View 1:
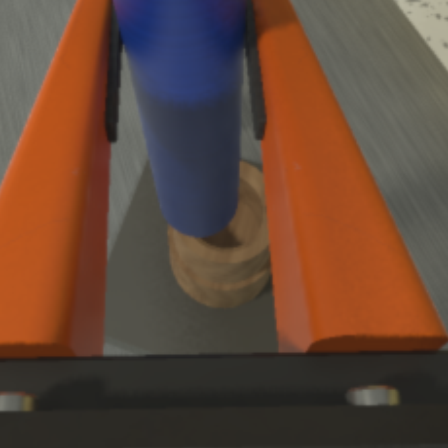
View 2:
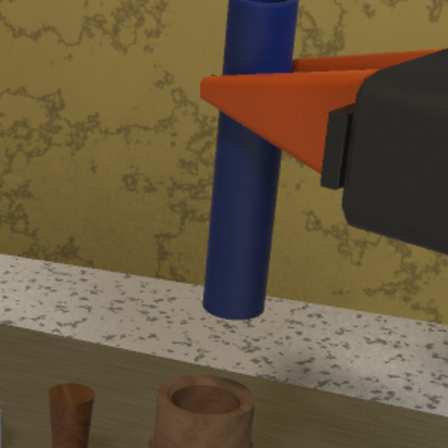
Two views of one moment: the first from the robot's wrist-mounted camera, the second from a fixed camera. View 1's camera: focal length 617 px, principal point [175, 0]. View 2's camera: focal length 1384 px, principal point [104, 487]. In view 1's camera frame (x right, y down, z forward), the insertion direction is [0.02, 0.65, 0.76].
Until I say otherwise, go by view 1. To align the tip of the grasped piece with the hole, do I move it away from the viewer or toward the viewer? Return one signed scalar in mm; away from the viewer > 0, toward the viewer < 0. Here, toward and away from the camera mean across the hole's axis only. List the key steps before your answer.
View 1: tip at [198, 196], hole at [225, 207]
View 2: tip at [233, 306], hole at [206, 396]
Let g be the gap along the axis, d the offset away from view 1's camera, and s the offset to the right in view 1
s ≈ -8.3 mm
In view 1 it looks 1.9 mm out along the axis: 0.38 g + 0.92 d + 0.04 s = 1.9
In view 2 it looks 32.1 mm out along the axis: 0.89 g + 0.29 d + 0.34 s = 32.1
Solving: g = 44.4 mm, d = -15.9 mm
=> 15.9

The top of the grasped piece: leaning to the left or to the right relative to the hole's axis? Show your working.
Tip at [198, 196]
50 mm back along its center line: [190, 106]
If it were straight, that would be at [199, 100]
The difference has a component of 8.8 px to the left
At about 4.71 px/mm, that's 8.8 / 4.71 = 1.9 mm
Its top leans asin(1.9 / 50) = 2° that way, so its tip points to the right
=> Left

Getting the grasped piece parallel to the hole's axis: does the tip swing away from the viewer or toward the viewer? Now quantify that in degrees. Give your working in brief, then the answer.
If it were straight, the grasped piece would be seen about 23° from end-on
It's seen about 21° from end-on
Its top leans 23 - 21 = 2° toward the viewer, so its tip points away from the viewer
=> Toward, 2°
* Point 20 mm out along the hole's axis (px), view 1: [227, 182]
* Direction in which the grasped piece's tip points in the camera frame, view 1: [0.07, 0.63, 0.77]
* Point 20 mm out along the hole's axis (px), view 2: [210, 347]
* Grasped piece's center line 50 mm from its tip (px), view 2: [246, 169]
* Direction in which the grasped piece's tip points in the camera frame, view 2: [-0.04, 0.83, 0.55]
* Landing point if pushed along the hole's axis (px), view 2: [222, 417]
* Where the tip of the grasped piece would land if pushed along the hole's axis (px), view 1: [198, 252]

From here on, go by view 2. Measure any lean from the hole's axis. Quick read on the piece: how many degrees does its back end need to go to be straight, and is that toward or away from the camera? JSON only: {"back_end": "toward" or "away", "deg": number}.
{"back_end": "away", "deg": 3}

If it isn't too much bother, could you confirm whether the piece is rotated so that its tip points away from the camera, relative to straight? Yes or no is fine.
Yes

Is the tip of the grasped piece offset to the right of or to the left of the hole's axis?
Right

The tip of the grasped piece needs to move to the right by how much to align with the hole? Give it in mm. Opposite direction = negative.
-6.8
